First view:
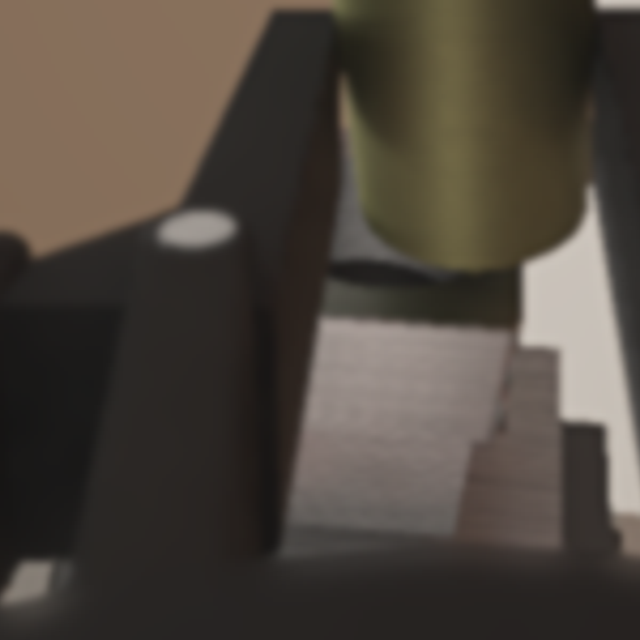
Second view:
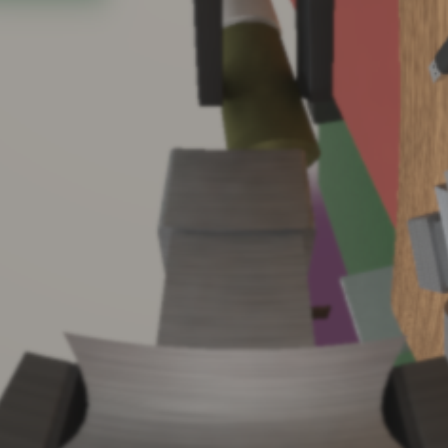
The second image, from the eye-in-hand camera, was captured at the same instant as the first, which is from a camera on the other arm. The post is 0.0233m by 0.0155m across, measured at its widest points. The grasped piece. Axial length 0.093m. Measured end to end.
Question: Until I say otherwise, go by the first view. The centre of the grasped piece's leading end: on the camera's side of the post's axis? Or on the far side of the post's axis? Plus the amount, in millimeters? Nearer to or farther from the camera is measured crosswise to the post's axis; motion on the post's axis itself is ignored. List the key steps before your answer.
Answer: The first view: leading end at (378, 221), post at (474, 213)
The second view: leading end at (237, 179), post at (276, 165)
Let g be the gap along the axis, d the offset away from the first view's camera, and s the offset to the right in the first view
s ≈ -9.9 mm
In the first view it looks 0.4 mm out along the axis: 0.53 g - 0.85 d - 0.04 s = 0.4
In the second view it looks 1.6 mm out along the axis: 0.77 g + 0.6 d + 0.2 s = 1.6
Solving: g = 3.1 mm, d = 1.9 mm
Final answer: 1.9 mm to the far side
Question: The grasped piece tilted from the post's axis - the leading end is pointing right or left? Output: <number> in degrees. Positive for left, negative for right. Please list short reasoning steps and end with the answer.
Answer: Leading end at (378, 221)
50 mm back along its center line: (355, 443)
If it were straight, that would be at (405, 435)
The difference has a component of 49.6 px left
At about 8.04 px/mm, that's 49.6 / 8.04 = 6.2 mm
Its tail end leans asin(6.2 / 50) = 7° that way, so its leading end points right
Final answer: -7
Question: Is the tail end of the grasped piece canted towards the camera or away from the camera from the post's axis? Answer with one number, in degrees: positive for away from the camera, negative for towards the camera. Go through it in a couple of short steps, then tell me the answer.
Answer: Leading end at (378, 221)
50 mm back along its center line: (355, 443)
If it were straight, that would be at (405, 435)
The difference has a component of 3.7 px towards the camera
At about 7.61 px/mm, that's 3.7 / 7.61 = 0.5 mm
Its tail end leans asin(0.5 / 50) = 1° that way, so its leading end points away from the camera
Final answer: -1
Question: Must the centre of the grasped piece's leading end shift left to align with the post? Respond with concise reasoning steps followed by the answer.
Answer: Leading end at (378, 221), post at (474, 213)
Gap along the axis ≈ 3.1 mm
Pushed straight on, it lands at (377, 205)
Its miss has a component of 96.8 px left
Scale that way ≈ 9.73 px/mm
Offset = 96.8 / 9.73 = 9.9 mm
Final answer: no
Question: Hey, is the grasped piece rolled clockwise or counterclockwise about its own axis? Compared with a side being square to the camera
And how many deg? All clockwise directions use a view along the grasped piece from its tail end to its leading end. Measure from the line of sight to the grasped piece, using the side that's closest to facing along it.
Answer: 1° clockwise
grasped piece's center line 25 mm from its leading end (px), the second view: (236, 262)
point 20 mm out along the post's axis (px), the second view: (292, 227)
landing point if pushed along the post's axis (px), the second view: (235, 170)
